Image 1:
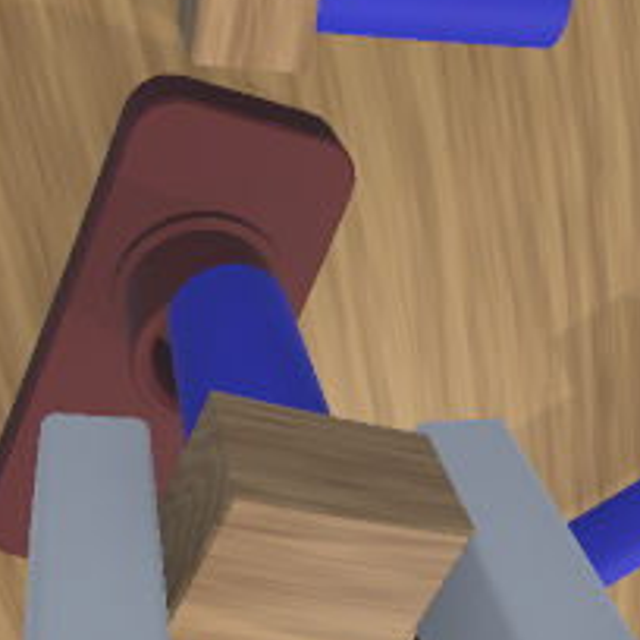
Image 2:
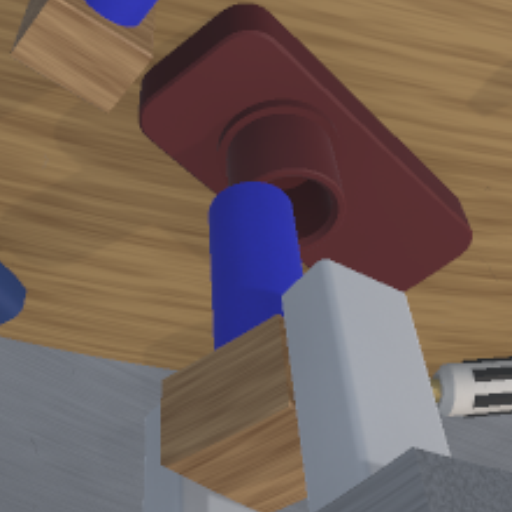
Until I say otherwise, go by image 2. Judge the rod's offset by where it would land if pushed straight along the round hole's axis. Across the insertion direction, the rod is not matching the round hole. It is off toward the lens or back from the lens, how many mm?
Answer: Toward the lens, 6.9 mm.
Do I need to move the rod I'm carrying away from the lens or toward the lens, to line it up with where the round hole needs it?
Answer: I need to move it away from the lens.
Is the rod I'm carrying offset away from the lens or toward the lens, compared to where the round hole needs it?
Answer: It's offset toward the lens.
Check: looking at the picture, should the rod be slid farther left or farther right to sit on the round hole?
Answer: Farther right
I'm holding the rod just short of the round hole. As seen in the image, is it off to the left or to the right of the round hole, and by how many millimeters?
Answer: To the left, 7.8 mm
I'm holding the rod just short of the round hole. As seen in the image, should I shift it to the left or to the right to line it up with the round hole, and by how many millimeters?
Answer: To the right, 7.8 mm
